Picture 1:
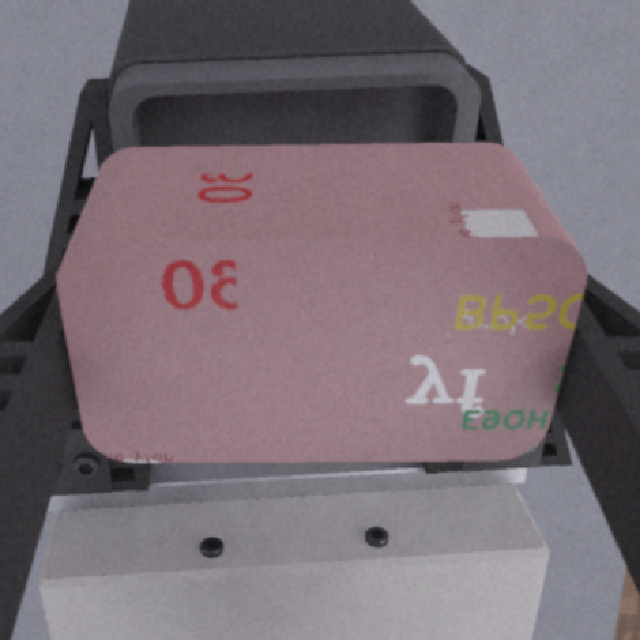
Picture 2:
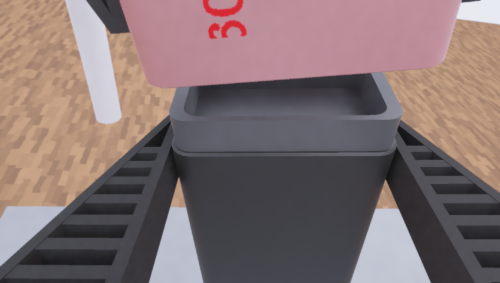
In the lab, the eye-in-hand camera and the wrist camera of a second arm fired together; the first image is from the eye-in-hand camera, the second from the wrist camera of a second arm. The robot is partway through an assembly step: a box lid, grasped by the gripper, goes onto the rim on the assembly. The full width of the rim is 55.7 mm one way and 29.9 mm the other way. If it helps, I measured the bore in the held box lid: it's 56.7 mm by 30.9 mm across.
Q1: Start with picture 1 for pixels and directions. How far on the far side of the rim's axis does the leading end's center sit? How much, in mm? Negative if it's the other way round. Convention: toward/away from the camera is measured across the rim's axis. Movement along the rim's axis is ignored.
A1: 5.5
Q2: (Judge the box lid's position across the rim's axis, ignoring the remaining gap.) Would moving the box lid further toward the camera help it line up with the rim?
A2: Yes
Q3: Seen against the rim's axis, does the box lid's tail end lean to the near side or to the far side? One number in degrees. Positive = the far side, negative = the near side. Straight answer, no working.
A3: -1
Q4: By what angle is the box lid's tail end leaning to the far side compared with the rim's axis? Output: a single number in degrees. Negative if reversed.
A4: -1
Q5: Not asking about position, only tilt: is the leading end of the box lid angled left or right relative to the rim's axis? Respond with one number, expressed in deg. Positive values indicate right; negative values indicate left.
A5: 4
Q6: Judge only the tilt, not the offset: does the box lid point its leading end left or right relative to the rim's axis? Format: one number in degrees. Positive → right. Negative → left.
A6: 4
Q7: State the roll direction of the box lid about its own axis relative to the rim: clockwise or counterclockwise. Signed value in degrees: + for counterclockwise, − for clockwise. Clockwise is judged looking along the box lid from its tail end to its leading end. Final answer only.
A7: 0
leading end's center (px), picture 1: (307, 251)
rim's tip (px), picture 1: (295, 173)
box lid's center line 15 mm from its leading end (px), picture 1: (312, 308)
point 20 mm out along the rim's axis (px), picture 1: (311, 234)
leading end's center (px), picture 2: (286, 41)
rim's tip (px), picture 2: (282, 85)
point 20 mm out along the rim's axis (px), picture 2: (285, 9)
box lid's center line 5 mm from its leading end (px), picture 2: (286, 19)
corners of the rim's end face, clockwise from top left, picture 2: (186, 59), (375, 57), (408, 119), (165, 121)
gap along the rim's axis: 14.8 mm
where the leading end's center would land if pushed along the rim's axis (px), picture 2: (284, 97)
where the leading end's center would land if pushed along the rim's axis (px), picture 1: (296, 205)
